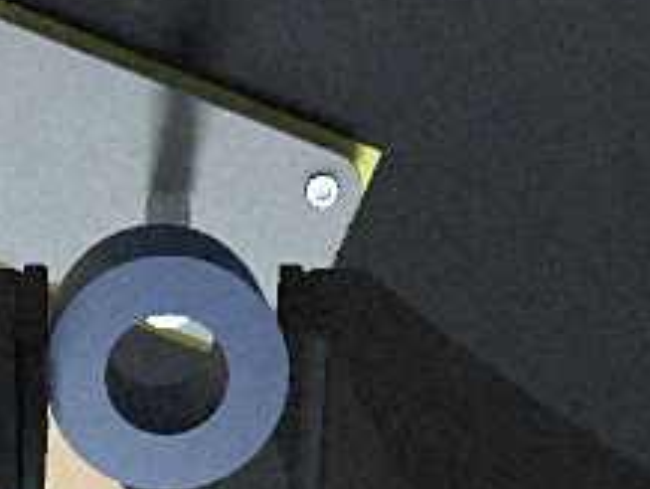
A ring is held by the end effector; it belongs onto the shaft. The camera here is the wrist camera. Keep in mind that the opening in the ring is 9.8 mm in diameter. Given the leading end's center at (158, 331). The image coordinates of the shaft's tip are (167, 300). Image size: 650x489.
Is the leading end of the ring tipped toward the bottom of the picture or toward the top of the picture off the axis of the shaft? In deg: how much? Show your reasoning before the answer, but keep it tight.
Leading end at (158, 331)
10 mm back along its center line: (163, 360)
If it were straight, that would be at (157, 363)
The difference has a component of 2.6 px toward the top of the picture
At about 11.81 px/mm, that's 2.6 / 11.81 = 0.2 mm
Its back end leans asin(0.2 / 10) = 1° that way, so its leading end points toward the bottom of the picture
Answer: 1° down

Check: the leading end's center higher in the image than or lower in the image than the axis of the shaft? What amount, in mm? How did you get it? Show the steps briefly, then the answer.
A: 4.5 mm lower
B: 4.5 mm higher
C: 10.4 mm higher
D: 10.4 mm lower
Leading end at (158, 331), shaft at (167, 300)
Gap along the axis ≈ 29.5 mm
Pushed straight on, it lands at (159, 258)
Its miss has a component of 41.1 px toward the top of the picture
Scale that way ≈ 9.2 px/mm
Offset = 41.1 / 9.2 = 4.5 mm
Answer: B

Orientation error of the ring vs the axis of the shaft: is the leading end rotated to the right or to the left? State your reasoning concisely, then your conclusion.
Leading end at (158, 331)
10 mm back along its center line: (163, 360)
If it were straight, that would be at (157, 363)
The difference has a component of 6.1 px to the right
At about 12.31 px/mm, that's 6.1 / 12.31 = 0.5 mm
Its back end leans asin(0.5 / 10) = 3° that way, so its leading end points to the left
Answer: left
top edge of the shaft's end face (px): (167, 271)
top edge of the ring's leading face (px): (159, 223)
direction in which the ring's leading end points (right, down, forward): [0.00, -0.26, 0.96]
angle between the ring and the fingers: 5°
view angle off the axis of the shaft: 14°
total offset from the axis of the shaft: 4.6 mm
